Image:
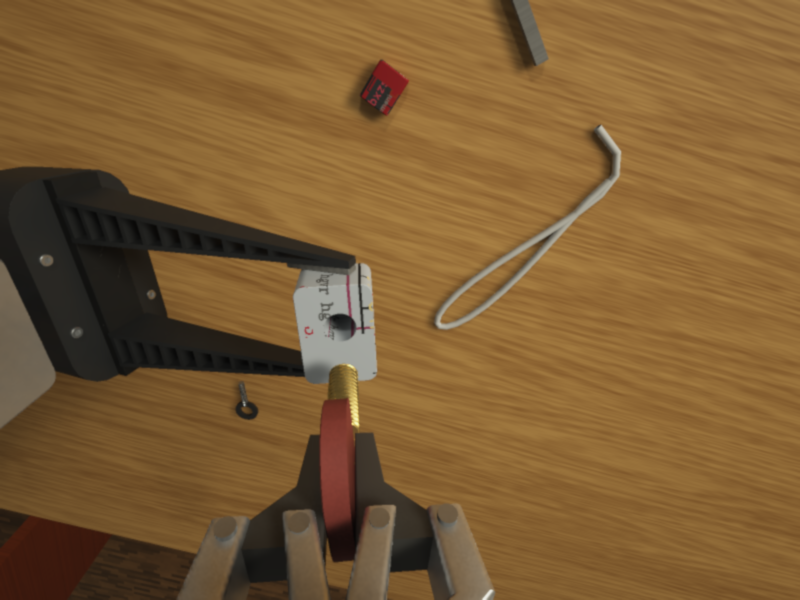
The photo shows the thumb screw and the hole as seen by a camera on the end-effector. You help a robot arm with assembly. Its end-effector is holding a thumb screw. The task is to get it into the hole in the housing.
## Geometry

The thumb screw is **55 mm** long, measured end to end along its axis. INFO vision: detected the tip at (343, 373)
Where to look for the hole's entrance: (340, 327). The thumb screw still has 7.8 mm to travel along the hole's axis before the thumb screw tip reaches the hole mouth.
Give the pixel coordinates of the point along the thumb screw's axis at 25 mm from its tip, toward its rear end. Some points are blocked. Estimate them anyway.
(342, 433)
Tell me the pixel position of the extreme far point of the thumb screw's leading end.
(342, 384)
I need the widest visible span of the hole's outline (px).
33 px
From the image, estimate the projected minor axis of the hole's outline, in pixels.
28 px
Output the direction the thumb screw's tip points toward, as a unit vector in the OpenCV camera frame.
[-0.10, -0.54, 0.84]
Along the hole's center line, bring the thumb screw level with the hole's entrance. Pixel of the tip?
(344, 360)
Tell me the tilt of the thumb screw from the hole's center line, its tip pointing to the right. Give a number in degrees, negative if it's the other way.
-1
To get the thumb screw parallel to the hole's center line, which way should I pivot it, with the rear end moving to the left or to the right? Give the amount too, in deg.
Left, 1°
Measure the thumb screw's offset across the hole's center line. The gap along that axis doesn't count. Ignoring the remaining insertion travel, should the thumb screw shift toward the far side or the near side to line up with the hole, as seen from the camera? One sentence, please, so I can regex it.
It should shift toward the near side.
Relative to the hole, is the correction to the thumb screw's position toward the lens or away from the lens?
Toward the lens
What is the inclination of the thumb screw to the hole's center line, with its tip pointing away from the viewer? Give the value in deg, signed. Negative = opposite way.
-6
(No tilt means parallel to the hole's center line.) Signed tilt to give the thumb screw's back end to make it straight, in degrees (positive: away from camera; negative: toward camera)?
-6°
